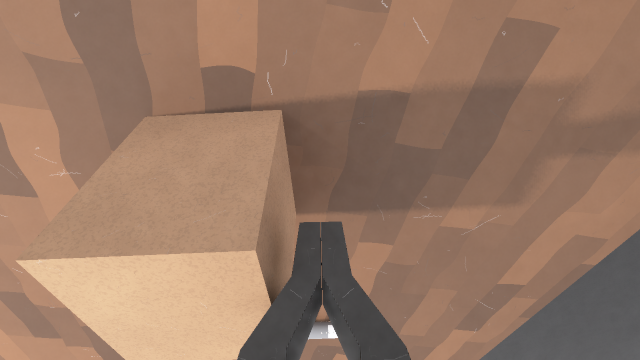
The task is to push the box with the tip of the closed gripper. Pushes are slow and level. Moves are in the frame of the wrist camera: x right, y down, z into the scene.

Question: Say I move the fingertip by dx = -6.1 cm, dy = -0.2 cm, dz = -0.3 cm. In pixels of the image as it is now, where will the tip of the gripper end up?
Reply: [184, 233]

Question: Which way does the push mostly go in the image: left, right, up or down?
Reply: left

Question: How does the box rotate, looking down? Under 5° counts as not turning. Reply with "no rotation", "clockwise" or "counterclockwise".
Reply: counterclockwise

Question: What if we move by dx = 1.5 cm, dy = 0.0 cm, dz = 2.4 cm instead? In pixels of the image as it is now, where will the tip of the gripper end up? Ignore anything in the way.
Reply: [349, 229]

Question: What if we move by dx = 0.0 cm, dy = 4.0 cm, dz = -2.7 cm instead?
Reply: [321, 358]

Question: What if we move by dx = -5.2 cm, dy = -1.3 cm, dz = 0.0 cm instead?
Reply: [208, 208]

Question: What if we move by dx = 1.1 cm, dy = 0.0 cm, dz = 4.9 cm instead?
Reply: [338, 222]

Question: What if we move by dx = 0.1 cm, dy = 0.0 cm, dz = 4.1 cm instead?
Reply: [322, 224]

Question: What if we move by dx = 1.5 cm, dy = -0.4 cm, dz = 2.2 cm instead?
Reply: [349, 222]

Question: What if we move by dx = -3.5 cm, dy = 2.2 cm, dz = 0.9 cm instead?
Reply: [249, 279]
